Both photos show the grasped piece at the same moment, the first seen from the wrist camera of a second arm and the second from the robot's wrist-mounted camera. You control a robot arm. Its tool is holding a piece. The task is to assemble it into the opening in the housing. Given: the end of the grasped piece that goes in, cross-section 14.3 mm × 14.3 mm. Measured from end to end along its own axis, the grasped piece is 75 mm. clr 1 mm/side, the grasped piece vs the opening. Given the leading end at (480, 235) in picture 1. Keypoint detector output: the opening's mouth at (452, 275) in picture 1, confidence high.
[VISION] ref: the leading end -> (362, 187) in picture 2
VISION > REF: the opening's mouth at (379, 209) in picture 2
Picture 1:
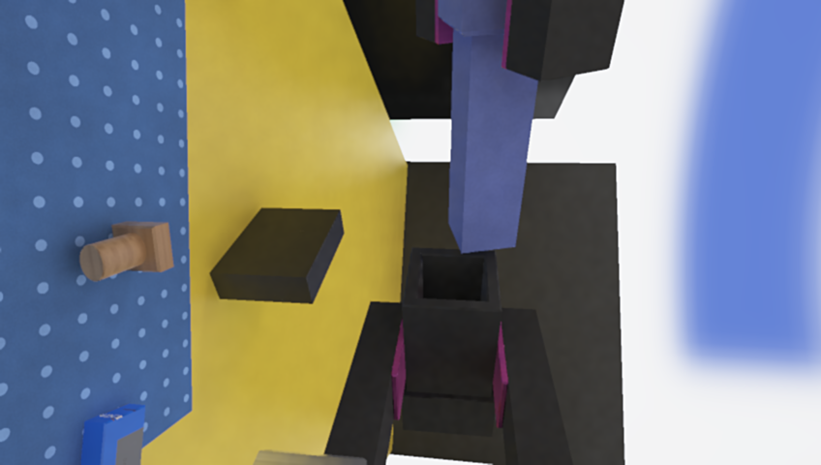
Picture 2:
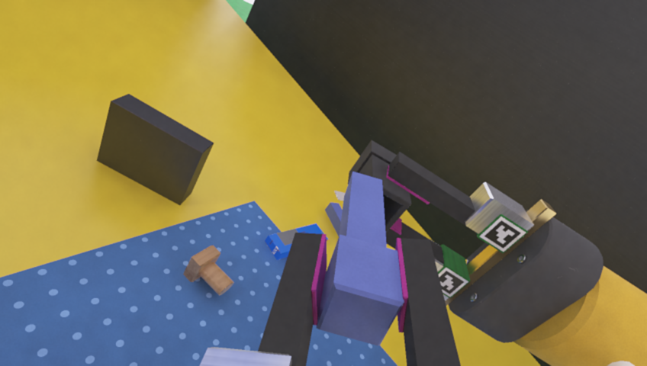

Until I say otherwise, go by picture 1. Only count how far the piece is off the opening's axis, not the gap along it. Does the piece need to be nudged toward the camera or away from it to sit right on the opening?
Toward it
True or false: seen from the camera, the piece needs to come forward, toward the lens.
True
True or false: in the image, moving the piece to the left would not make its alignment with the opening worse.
True
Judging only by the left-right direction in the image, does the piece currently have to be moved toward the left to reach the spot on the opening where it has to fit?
Yes
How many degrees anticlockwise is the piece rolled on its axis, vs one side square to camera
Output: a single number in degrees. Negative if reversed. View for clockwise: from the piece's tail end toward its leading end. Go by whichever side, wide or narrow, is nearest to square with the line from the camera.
19.3
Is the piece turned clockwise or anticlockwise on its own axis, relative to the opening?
Anticlockwise
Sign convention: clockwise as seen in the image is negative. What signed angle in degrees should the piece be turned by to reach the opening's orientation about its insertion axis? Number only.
-15.0
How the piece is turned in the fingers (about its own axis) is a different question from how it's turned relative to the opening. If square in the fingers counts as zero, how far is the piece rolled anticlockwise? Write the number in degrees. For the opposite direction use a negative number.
-16.0
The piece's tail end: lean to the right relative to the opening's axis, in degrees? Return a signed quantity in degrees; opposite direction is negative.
0.0
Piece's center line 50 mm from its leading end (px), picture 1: (496, 34)
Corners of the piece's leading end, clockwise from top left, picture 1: (450, 224), (496, 219), (512, 247), (462, 253)
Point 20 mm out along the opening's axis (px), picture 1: (454, 206)
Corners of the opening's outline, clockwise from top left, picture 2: (374, 189), (402, 205), (383, 227), (356, 213)
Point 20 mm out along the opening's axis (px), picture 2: (380, 234)
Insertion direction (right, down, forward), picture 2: [0.12, -0.48, 0.87]
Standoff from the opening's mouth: 2.4 mm
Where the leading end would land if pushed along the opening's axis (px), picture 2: (362, 185)
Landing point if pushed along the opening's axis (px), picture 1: (479, 242)
